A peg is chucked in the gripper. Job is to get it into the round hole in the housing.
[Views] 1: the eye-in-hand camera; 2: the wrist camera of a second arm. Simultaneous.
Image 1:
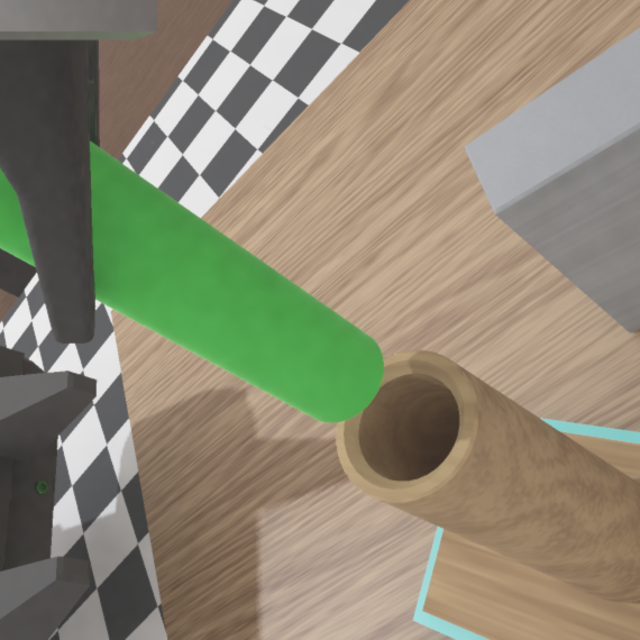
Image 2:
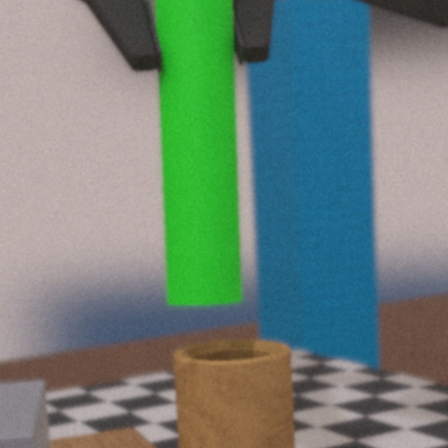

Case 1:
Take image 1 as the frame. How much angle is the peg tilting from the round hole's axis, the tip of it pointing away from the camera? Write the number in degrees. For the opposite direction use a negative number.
+4

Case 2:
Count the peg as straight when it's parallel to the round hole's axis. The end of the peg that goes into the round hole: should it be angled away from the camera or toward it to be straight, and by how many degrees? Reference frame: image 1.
Toward the camera, 4°

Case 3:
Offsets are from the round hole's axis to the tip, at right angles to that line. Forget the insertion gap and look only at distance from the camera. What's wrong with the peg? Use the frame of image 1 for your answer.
Too far from the camera.

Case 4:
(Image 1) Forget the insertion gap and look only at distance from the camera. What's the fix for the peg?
Move it toward the camera.
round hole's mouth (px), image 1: (399, 422)
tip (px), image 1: (338, 375)
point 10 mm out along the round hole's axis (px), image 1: (360, 400)
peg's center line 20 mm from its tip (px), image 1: (255, 324)
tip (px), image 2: (204, 302)
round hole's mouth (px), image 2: (231, 350)
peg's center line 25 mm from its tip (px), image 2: (200, 177)
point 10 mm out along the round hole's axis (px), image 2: (228, 302)
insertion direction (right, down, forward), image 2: [0.06, 0.98, 0.17]
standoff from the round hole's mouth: 10.8 mm
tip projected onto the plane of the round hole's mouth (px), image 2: (207, 354)
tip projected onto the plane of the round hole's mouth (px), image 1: (380, 398)
